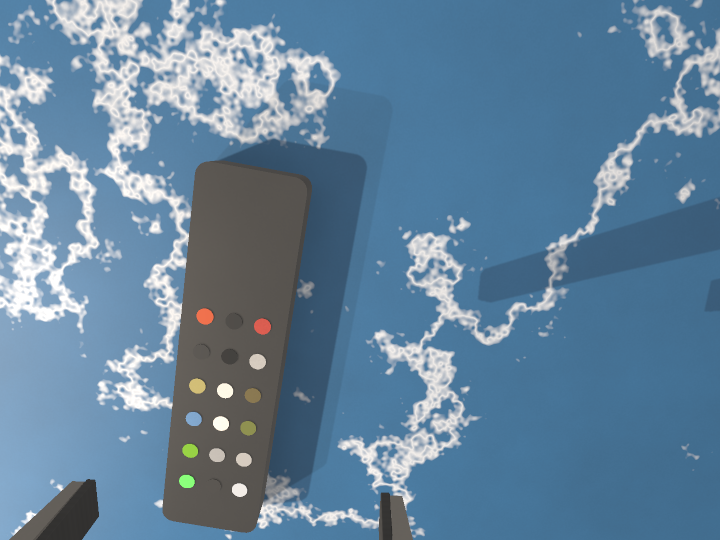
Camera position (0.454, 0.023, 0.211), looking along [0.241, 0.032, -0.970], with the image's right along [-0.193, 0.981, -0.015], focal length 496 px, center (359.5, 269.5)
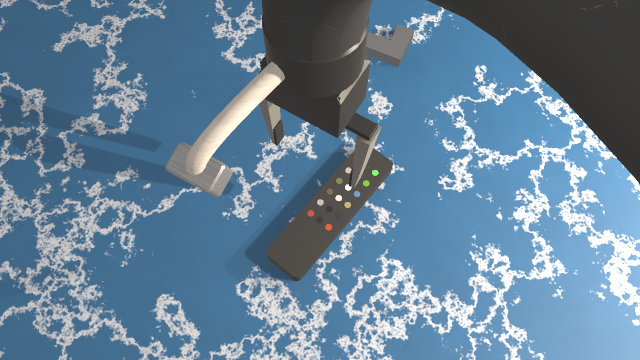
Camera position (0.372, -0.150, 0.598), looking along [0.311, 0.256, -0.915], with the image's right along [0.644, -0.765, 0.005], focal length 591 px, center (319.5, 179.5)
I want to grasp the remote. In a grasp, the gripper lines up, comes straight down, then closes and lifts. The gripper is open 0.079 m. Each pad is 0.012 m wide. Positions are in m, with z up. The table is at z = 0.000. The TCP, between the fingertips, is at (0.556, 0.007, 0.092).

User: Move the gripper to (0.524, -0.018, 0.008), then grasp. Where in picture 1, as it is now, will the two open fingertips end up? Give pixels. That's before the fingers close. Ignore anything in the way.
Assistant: (148, 288) and (333, 296)

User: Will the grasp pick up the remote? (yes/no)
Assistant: yes
